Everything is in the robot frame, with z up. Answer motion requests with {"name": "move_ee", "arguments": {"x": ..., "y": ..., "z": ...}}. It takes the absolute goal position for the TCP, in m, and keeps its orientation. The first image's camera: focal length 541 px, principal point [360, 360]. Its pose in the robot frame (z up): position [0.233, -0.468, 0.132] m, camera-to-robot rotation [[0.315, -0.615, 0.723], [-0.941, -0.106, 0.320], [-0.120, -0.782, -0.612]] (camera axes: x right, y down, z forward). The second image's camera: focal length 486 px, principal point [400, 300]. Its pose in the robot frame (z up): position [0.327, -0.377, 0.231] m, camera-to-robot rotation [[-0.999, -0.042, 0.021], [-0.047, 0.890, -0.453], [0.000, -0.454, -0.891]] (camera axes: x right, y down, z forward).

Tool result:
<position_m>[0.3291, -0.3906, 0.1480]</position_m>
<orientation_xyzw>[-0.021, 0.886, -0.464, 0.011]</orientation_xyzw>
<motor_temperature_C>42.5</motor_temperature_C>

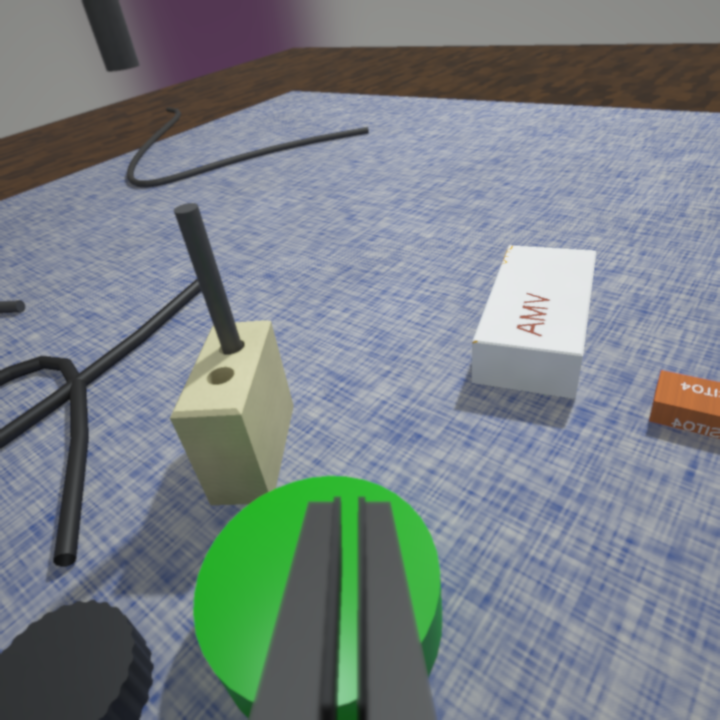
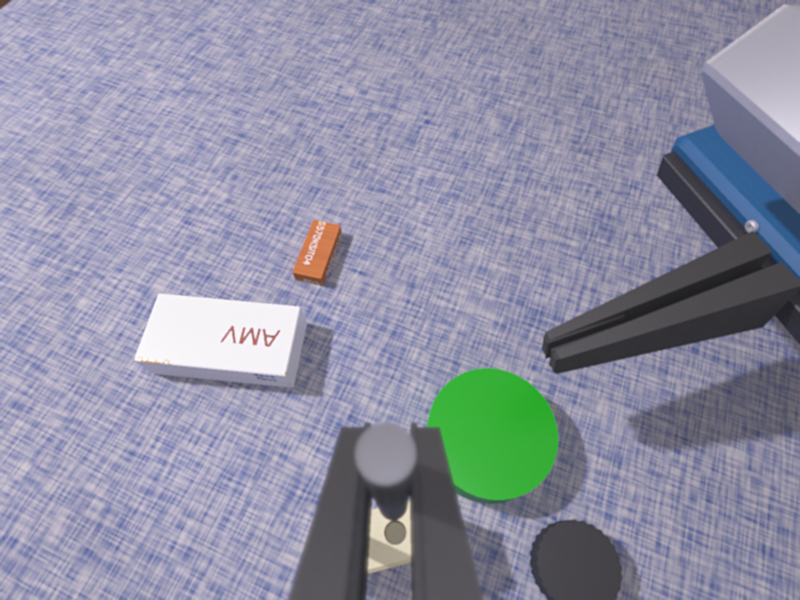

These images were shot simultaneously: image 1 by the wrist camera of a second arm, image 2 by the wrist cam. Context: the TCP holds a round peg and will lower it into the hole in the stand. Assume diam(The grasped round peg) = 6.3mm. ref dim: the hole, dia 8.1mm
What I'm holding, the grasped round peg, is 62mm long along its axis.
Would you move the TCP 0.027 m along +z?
{"name": "move_ee", "arguments": {"x": 0.3291, "y": -0.3906, "z": 0.1750}}
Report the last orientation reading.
[-0.021, 0.886, -0.464, 0.011]
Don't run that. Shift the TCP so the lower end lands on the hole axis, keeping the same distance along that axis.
{"name": "move_ee", "arguments": {"x": 0.3291, "y": -0.3871, "z": 0.1480}}
